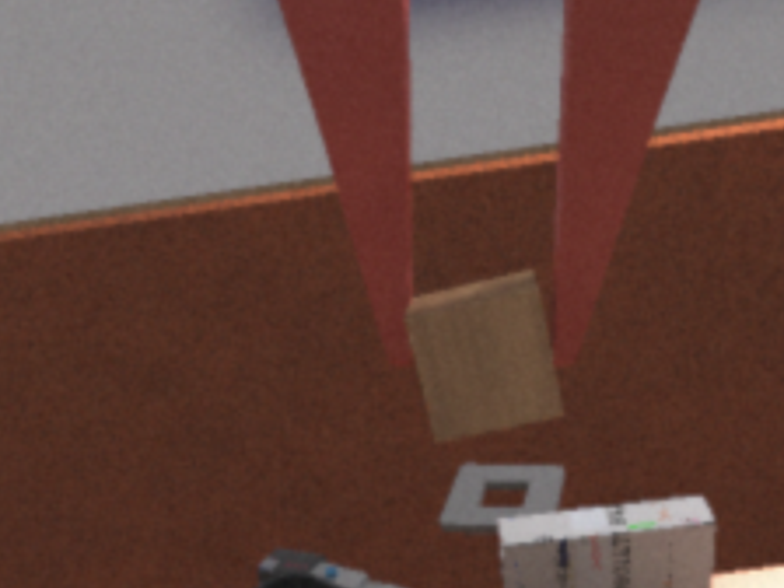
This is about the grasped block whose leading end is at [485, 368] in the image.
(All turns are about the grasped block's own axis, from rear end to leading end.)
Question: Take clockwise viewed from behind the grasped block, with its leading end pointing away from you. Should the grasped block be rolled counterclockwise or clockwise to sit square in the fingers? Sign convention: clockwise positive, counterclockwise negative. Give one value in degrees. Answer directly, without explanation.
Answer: -13
